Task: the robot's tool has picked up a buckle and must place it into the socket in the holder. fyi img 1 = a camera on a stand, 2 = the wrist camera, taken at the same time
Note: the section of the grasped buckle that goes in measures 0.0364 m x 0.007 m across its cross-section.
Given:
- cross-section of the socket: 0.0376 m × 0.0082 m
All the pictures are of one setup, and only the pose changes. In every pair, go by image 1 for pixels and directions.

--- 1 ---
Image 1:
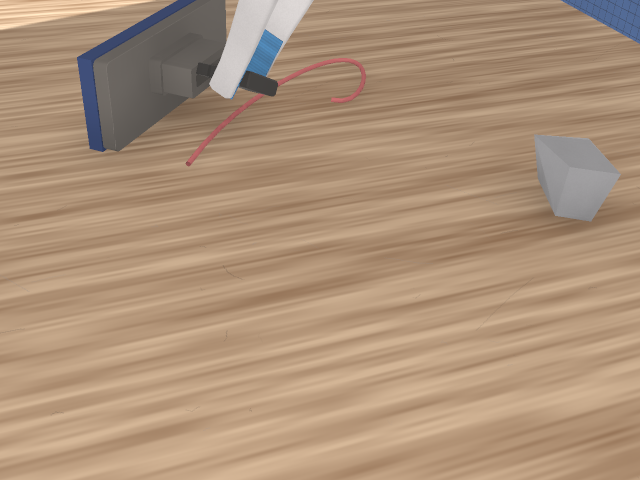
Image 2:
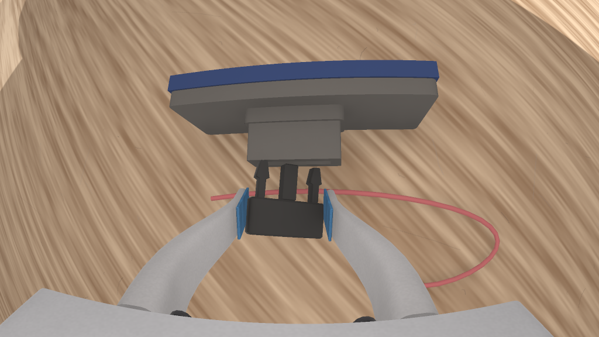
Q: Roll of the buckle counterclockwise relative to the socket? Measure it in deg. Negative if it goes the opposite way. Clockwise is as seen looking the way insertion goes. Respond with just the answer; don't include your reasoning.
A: -30

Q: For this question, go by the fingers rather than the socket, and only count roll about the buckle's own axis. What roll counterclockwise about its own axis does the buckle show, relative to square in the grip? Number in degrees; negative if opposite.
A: -21

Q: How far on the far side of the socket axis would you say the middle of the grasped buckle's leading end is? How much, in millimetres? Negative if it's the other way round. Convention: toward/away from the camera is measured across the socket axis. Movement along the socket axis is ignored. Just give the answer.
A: -2.8

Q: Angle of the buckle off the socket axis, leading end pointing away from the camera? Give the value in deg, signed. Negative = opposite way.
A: 3

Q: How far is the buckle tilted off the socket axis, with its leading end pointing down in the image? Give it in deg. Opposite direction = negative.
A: -1

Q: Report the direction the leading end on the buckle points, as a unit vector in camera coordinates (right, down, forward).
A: [-0.90, -0.27, 0.33]

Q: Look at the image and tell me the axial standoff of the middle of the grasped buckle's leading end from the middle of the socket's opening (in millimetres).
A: 1.1

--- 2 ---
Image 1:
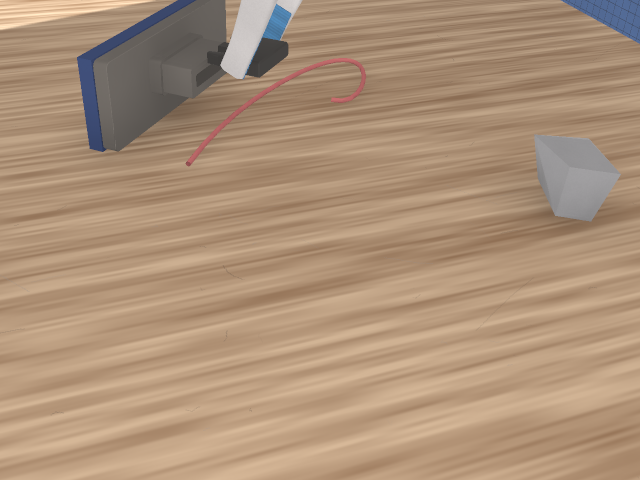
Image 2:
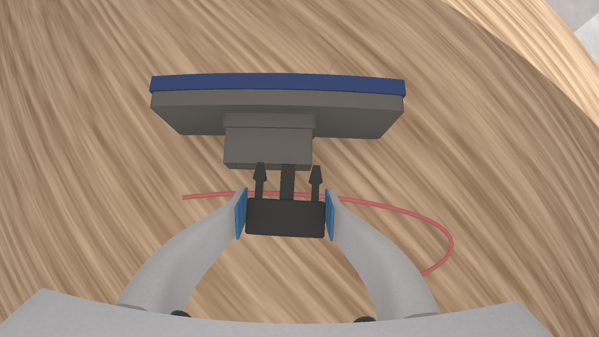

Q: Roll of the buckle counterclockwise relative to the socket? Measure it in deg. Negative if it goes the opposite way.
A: 0

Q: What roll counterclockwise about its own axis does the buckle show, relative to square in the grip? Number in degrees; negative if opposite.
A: 0

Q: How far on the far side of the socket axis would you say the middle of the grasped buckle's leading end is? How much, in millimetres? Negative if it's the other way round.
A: 6.3

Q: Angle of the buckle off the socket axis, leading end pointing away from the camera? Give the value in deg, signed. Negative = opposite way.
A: 2

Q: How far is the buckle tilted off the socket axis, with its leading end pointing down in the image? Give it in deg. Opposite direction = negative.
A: 0

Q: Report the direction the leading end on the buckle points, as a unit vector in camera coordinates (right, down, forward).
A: [-0.92, -0.25, 0.32]

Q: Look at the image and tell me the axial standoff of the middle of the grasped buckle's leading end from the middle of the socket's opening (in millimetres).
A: 0.7

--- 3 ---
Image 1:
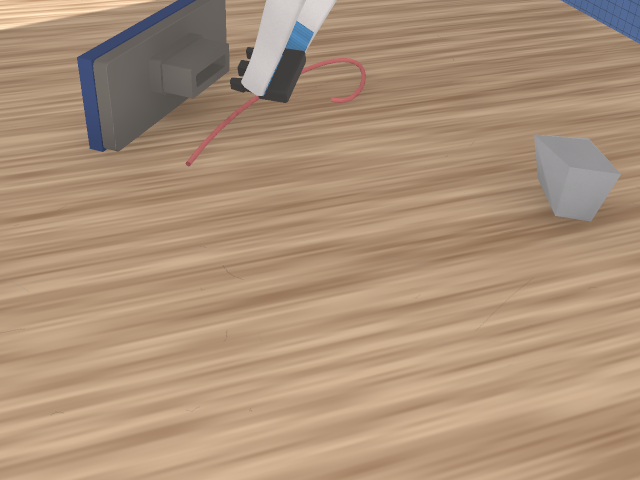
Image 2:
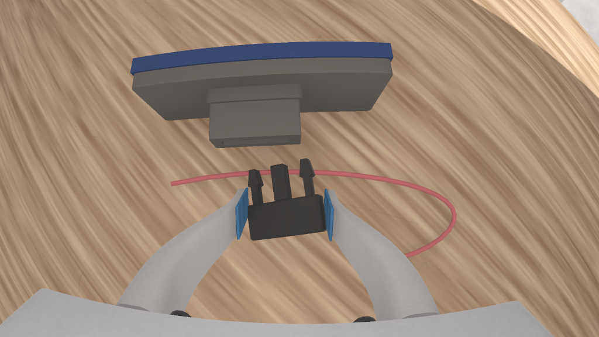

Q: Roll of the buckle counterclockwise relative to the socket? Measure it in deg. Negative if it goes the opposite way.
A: 19

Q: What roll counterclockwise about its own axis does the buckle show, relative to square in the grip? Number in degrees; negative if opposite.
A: 19

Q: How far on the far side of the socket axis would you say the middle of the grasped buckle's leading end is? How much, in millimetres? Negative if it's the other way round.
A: 10.8

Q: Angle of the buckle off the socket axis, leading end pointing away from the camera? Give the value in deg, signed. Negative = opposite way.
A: -5

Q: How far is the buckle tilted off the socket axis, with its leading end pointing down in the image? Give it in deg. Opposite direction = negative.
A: 2

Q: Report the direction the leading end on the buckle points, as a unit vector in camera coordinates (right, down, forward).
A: [-0.96, -0.19, 0.21]

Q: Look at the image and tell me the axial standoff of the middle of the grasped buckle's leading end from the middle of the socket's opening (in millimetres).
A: 13.5

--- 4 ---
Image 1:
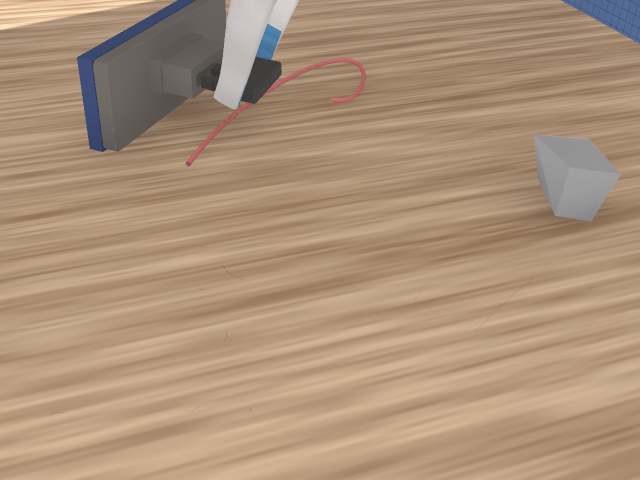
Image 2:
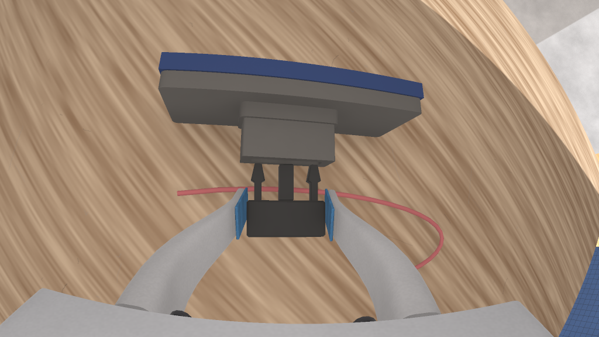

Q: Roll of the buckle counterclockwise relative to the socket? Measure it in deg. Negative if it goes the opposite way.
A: 5

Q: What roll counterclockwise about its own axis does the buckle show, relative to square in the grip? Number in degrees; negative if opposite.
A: -8

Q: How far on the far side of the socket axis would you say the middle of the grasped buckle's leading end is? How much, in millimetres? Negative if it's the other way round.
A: -0.5

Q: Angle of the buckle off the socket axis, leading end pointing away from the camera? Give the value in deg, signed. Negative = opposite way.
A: -1

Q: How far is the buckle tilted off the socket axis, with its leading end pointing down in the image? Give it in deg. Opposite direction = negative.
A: 0

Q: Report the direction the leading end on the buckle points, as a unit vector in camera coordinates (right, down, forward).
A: [-0.93, -0.25, 0.27]

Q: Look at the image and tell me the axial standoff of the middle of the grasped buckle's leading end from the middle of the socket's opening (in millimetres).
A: 1.8

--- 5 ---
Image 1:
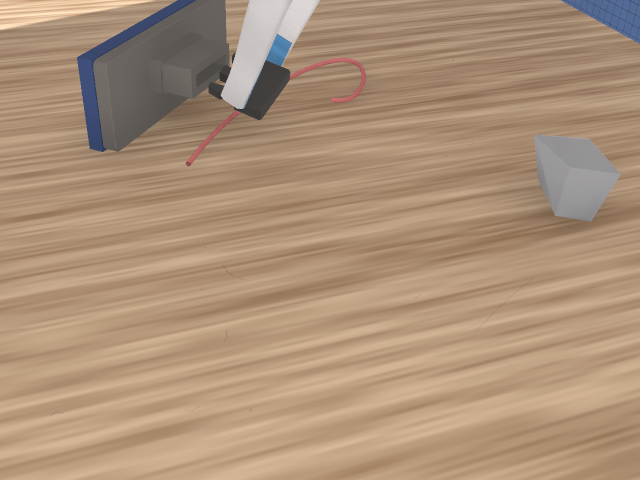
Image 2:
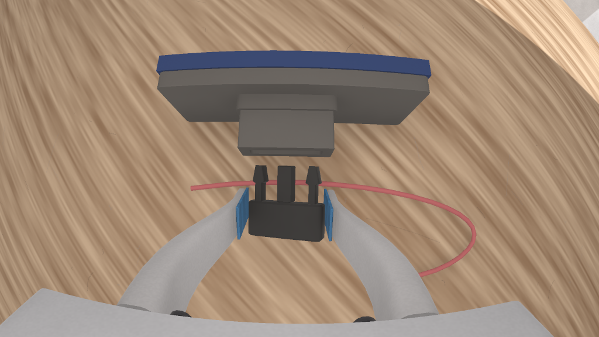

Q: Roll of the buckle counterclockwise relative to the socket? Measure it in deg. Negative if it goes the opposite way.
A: 19

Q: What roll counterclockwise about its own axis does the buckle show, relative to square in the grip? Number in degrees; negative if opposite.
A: 19

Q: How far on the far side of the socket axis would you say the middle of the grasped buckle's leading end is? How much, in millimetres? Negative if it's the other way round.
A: 0.5

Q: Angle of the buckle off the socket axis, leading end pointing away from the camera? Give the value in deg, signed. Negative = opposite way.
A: -5

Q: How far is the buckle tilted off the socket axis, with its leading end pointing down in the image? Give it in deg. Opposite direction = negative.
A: -10

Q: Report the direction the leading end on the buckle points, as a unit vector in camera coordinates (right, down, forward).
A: [-0.90, -0.41, 0.17]

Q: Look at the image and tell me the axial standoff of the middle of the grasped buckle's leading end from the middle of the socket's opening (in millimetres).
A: 7.1
